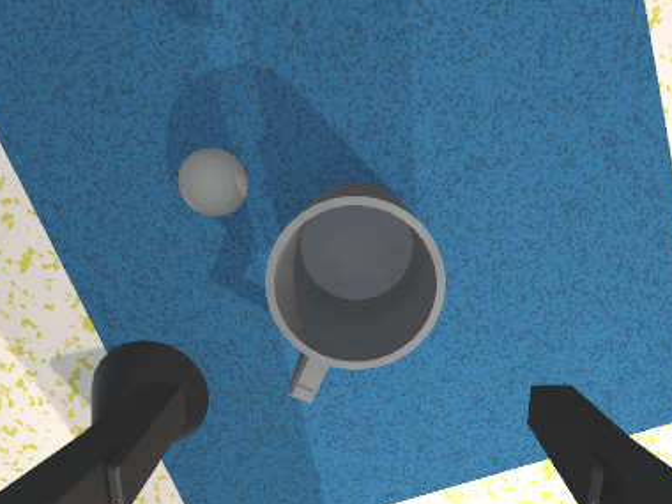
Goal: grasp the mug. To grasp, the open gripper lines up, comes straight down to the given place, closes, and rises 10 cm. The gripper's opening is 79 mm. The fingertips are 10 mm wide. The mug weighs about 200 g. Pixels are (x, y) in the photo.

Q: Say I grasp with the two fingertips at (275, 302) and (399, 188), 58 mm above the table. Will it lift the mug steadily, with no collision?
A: Yes.
